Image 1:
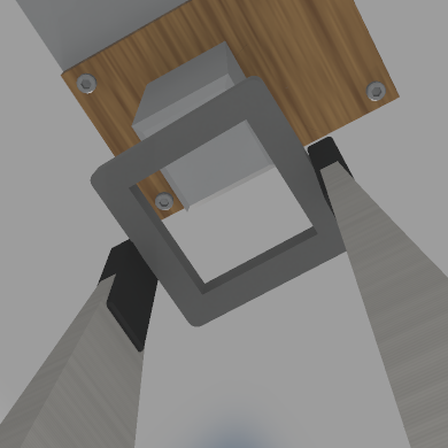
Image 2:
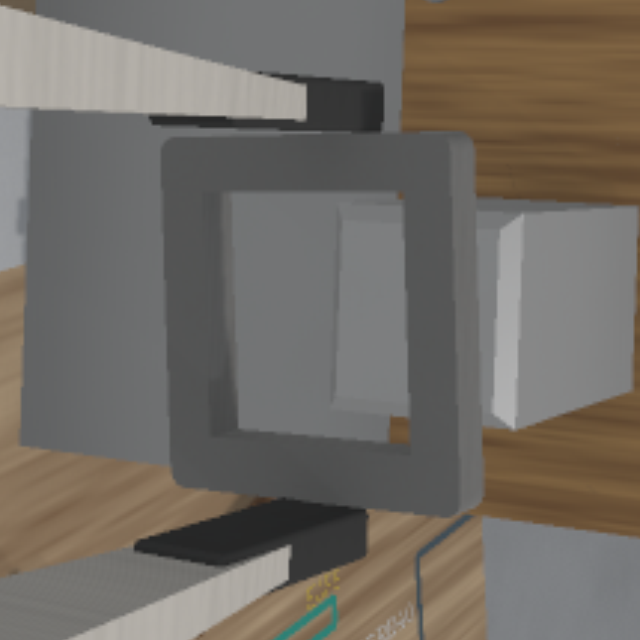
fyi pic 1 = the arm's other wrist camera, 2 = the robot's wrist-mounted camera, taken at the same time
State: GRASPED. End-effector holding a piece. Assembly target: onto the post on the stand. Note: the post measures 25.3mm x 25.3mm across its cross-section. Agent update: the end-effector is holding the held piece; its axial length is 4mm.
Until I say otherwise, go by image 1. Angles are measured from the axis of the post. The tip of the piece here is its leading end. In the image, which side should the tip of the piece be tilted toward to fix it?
Left
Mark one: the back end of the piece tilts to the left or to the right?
left
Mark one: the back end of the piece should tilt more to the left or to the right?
right
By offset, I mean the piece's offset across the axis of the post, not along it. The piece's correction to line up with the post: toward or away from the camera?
Toward
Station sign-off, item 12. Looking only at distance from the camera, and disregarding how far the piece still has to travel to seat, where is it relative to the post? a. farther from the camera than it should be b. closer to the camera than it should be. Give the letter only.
a
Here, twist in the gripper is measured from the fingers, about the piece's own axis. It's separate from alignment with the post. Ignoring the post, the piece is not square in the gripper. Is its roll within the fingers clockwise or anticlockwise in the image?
Anticlockwise
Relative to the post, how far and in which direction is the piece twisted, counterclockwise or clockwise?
It's twisted 3° counterclockwise.
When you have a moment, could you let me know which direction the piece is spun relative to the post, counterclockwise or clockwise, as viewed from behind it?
Counterclockwise
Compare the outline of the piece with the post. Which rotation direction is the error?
Counterclockwise
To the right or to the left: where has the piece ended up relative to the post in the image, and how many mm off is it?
To the right, 3.8 mm
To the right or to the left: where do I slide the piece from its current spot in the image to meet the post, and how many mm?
To the left, 3.8 mm
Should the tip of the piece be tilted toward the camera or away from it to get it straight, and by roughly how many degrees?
Toward the camera, 4°
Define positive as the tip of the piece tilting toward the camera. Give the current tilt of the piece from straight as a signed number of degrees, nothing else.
-4
